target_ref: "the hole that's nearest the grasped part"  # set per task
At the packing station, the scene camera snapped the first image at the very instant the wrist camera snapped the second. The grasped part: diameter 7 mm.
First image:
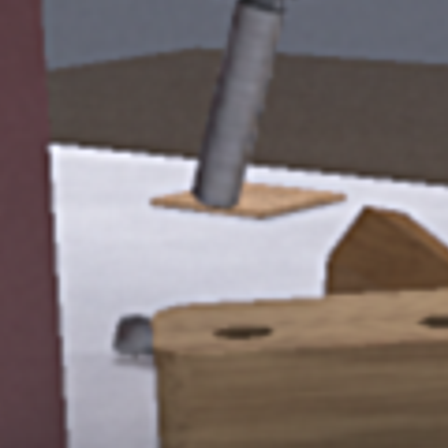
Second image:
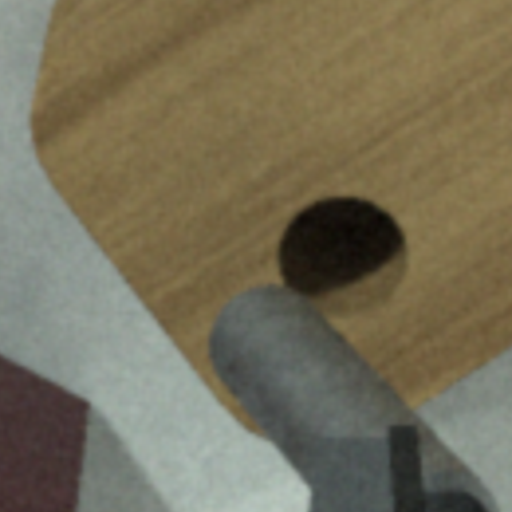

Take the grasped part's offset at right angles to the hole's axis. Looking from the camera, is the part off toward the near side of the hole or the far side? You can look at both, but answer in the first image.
Far side
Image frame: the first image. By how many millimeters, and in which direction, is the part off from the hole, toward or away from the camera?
4.7 mm away from the camera
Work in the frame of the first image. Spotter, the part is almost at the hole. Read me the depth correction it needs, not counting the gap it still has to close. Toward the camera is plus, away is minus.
+4.7 mm
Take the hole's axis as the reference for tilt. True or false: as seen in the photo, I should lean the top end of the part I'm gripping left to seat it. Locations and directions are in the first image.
True
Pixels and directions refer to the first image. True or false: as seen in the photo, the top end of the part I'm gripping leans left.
False
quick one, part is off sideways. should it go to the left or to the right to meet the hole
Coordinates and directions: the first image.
to the right
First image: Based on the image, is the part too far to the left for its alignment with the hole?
Yes
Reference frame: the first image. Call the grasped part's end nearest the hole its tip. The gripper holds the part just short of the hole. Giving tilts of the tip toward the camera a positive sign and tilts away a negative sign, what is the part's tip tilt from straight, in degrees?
-9°
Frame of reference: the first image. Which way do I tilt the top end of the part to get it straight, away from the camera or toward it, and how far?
Away from the camera, 9 degrees
